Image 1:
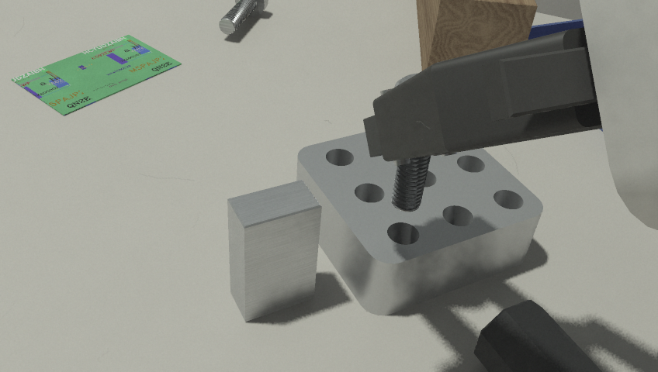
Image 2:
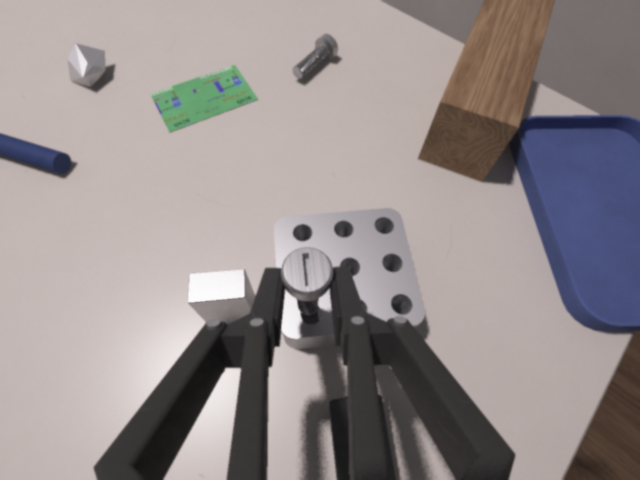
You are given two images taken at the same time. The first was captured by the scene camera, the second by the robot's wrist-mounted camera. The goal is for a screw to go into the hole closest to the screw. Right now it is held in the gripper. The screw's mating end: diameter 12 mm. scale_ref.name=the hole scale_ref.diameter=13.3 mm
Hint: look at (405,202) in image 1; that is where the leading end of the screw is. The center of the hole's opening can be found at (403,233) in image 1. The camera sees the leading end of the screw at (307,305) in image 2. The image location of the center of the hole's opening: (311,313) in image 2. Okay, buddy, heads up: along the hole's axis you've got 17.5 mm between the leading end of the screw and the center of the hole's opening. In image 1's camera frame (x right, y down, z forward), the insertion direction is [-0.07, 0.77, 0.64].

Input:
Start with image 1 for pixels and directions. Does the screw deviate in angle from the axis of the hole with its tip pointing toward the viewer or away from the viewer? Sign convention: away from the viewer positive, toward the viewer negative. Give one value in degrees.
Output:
0.3
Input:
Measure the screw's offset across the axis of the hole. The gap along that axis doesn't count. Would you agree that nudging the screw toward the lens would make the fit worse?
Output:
Yes
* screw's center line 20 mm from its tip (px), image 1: (413,162)
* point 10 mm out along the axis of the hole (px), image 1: (406,215)
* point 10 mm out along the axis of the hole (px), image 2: (311,308)
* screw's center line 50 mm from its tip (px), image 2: (307,271)
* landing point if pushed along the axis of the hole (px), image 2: (308,314)
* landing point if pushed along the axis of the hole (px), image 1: (399,234)
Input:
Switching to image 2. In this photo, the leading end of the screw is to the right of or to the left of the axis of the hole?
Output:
left
